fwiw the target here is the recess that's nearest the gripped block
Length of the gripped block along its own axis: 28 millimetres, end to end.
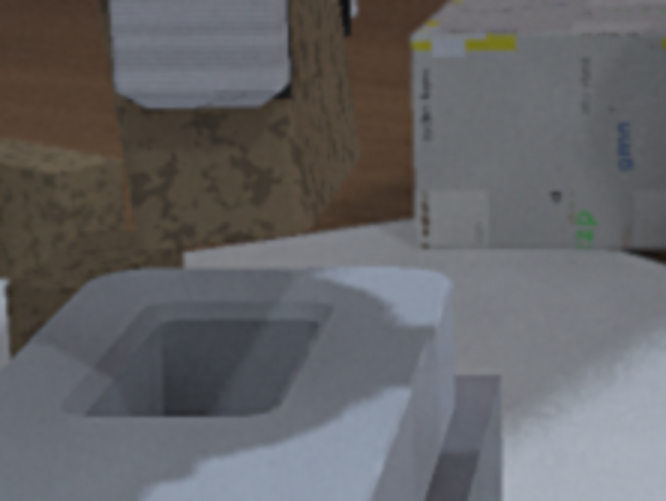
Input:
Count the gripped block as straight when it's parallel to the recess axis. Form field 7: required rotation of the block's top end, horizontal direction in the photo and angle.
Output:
Right, 6°
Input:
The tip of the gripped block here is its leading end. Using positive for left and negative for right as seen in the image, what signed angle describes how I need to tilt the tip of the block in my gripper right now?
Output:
6°
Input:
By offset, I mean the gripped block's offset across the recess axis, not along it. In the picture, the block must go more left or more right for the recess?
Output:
More left
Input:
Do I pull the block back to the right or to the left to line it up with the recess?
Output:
left
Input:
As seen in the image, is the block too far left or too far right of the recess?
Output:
Too far right
